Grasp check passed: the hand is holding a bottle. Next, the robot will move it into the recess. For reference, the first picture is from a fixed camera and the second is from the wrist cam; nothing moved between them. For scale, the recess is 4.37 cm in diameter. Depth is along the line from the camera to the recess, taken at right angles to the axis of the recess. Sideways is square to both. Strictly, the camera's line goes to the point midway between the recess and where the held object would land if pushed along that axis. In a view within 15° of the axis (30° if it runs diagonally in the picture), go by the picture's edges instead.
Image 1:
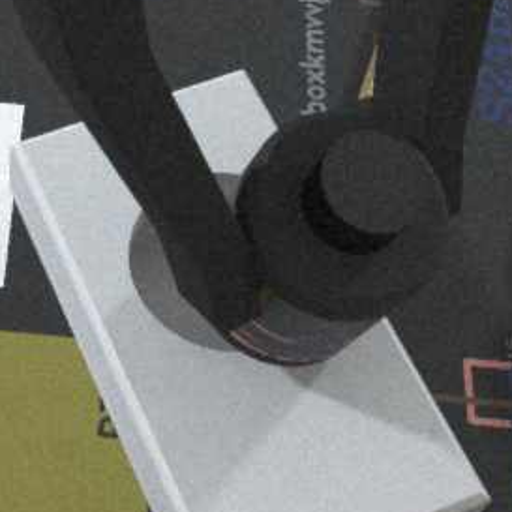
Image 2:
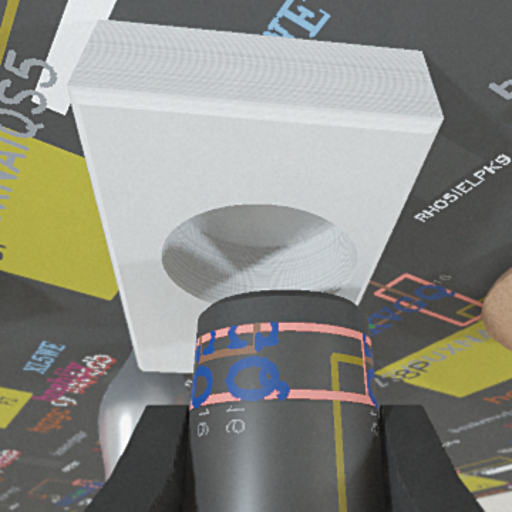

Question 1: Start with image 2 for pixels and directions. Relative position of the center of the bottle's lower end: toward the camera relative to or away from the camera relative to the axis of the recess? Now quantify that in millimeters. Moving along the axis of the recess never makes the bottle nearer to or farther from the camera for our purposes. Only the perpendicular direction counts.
away, 11 mm
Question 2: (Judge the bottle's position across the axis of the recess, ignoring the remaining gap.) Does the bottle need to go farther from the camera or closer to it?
Closer to the camera, by 11 mm.
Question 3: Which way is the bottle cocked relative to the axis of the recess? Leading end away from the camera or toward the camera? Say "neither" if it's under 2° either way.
toward
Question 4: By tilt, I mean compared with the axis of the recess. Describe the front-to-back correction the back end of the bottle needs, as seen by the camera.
Leaning toward the camera
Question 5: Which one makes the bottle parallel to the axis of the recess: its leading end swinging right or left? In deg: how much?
right, 0.8°
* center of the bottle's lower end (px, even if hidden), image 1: (279, 278)
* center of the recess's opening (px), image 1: (227, 258)
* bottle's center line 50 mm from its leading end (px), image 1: (356, 199)
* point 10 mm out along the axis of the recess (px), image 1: (233, 237)
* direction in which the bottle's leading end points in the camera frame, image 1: [-0.15, 0.43, 0.89]
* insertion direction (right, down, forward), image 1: [-0.05, 0.58, 0.82]
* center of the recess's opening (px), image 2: (260, 265)
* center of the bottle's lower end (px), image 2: (283, 313)
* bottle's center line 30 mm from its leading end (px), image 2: (284, 463)
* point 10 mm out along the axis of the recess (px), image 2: (258, 306)
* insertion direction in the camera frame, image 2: [0.00, -0.73, 0.68]
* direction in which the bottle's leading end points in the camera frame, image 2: [-0.01, -0.85, 0.53]
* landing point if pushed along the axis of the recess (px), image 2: (283, 290)
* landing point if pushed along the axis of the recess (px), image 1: (275, 290)
